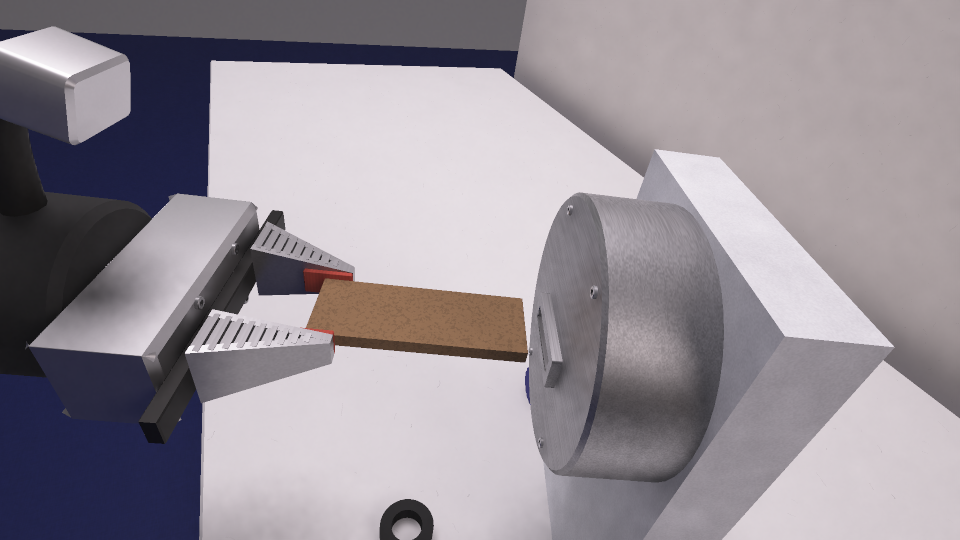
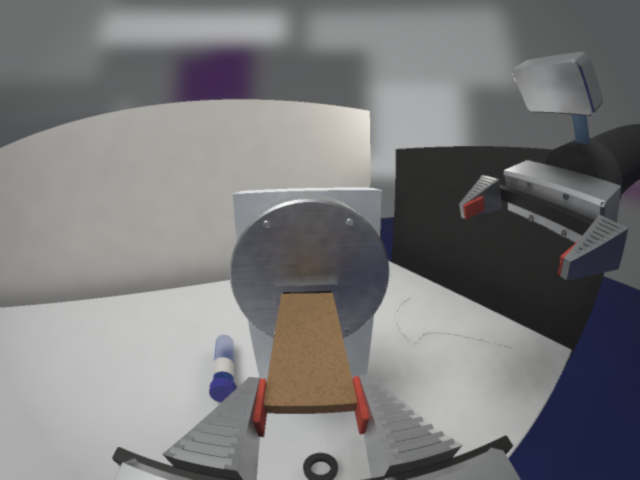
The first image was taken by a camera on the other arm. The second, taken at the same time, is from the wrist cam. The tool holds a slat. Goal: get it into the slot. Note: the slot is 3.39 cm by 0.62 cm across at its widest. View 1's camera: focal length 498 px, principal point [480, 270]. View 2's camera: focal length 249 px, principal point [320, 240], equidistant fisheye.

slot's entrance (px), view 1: [542, 336]
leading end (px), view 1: [523, 328]
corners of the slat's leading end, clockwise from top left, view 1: [522, 298], [528, 353], [525, 362], [520, 307]
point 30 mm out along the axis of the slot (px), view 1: [474, 330]
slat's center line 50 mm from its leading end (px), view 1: [407, 317]
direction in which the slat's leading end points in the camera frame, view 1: [0.99, 0.11, 0.08]
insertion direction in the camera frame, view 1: [0.99, 0.11, 0.08]
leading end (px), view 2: [307, 297]
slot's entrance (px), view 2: [307, 295]
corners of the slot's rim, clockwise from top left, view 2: [282, 292], [331, 291], [331, 298], [282, 300]
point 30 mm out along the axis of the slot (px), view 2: [307, 319]
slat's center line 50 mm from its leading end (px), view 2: [308, 346]
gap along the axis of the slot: 9 mm
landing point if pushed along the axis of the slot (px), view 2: [307, 291]
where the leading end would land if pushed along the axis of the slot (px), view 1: [544, 330]
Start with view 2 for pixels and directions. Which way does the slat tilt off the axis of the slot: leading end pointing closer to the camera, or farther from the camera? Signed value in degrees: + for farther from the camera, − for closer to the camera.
0
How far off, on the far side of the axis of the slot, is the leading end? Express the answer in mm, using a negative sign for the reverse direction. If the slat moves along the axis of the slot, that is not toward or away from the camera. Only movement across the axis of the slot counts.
-4
